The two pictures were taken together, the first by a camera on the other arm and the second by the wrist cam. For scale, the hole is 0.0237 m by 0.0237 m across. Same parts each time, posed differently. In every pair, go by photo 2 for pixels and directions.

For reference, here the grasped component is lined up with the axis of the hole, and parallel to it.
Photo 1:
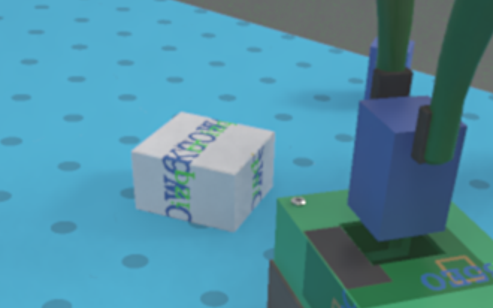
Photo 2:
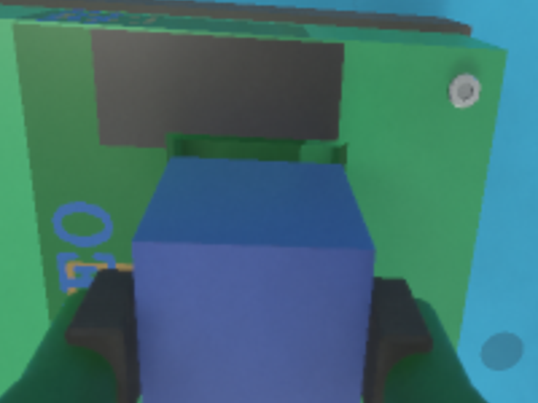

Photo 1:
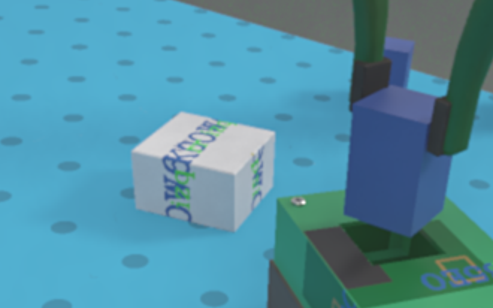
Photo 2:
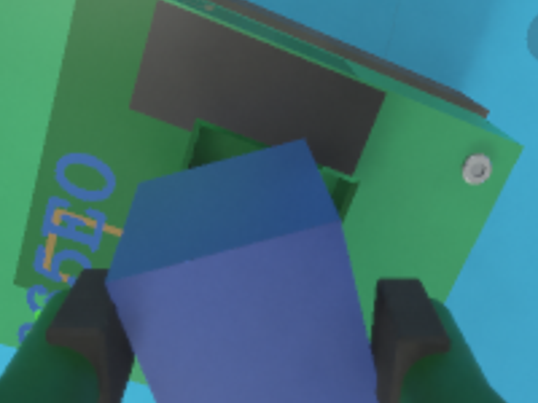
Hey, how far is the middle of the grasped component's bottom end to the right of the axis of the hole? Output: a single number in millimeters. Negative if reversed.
-0.9
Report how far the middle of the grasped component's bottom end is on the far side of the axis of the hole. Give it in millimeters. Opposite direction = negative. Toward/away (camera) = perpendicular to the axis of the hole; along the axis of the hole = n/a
-1.9
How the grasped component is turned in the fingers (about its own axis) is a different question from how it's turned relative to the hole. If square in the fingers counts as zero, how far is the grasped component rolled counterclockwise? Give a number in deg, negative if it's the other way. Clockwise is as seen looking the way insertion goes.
17
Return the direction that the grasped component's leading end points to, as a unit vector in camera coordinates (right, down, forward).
[-0.13, -0.48, 0.87]

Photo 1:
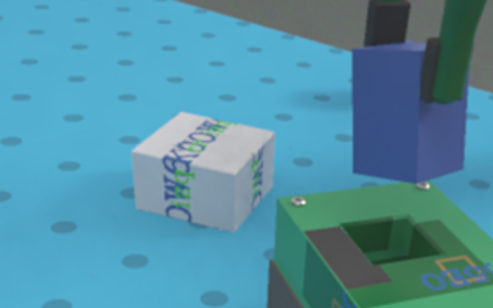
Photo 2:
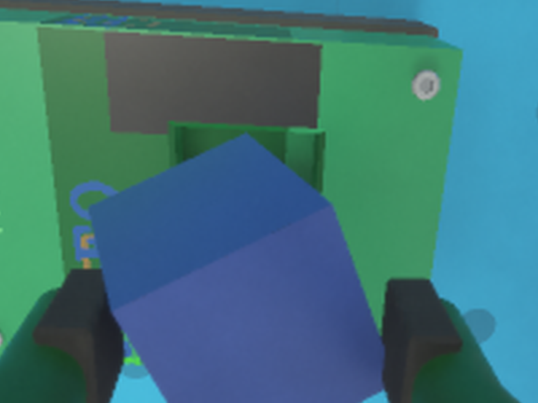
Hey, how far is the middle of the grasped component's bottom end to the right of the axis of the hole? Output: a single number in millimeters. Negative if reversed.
-5.5
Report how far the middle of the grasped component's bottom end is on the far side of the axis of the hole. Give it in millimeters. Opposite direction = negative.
-0.8
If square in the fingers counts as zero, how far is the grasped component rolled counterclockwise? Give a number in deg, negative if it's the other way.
24
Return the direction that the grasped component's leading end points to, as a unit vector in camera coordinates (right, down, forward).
[-0.33, -0.45, 0.83]

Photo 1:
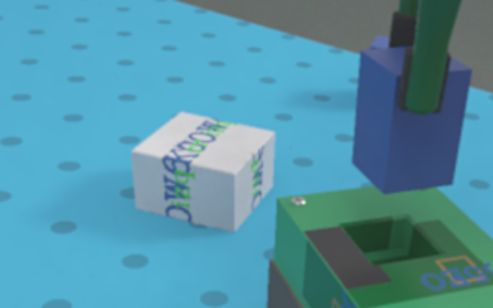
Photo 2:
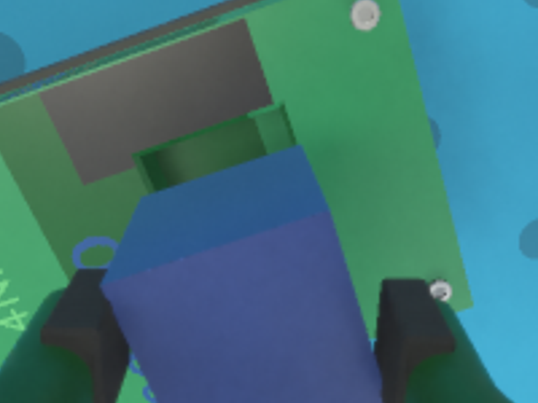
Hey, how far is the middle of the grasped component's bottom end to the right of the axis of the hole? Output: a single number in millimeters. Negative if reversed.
2.5
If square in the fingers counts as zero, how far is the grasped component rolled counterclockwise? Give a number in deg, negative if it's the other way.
20
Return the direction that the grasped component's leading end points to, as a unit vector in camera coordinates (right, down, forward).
[-0.11, -0.44, 0.89]

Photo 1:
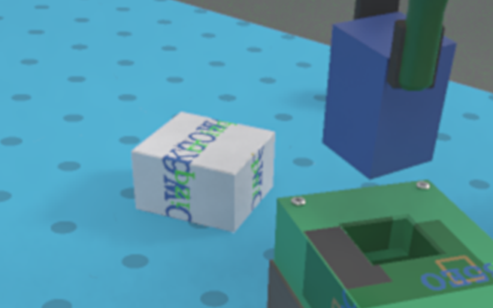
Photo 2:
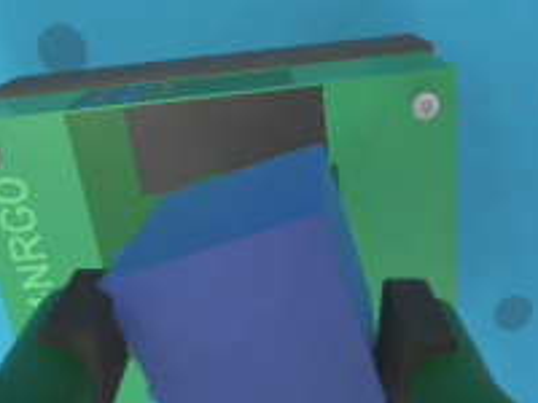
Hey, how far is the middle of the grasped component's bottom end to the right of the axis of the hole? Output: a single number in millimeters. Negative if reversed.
-0.6
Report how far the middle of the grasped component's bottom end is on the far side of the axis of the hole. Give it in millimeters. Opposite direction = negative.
-9.5
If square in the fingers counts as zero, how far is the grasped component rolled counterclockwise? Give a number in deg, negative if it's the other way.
22
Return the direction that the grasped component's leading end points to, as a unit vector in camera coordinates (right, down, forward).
[-0.01, -0.45, 0.89]
